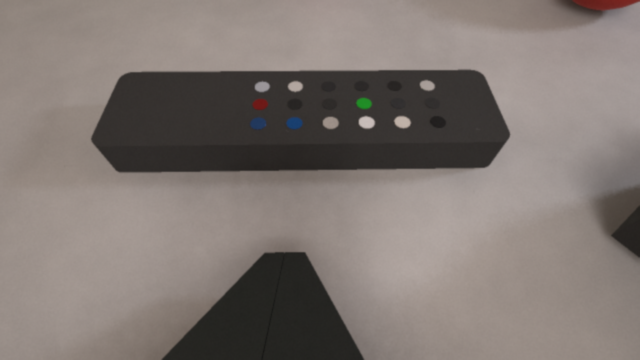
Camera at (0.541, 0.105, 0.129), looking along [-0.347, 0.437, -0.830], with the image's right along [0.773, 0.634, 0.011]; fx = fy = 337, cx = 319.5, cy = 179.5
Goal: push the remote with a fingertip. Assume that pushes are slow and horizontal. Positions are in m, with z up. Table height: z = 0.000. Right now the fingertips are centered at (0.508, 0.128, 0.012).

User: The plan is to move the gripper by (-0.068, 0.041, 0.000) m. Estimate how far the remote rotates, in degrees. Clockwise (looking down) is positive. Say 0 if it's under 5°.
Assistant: 17

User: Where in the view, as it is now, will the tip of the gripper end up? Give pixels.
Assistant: (238, 119)

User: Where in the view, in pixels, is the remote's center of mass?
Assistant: (304, 118)

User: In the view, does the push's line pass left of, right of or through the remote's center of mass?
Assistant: Left of it

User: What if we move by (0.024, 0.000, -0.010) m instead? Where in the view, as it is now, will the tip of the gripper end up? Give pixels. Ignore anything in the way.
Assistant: (337, 324)

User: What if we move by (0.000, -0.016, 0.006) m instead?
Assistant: (251, 304)
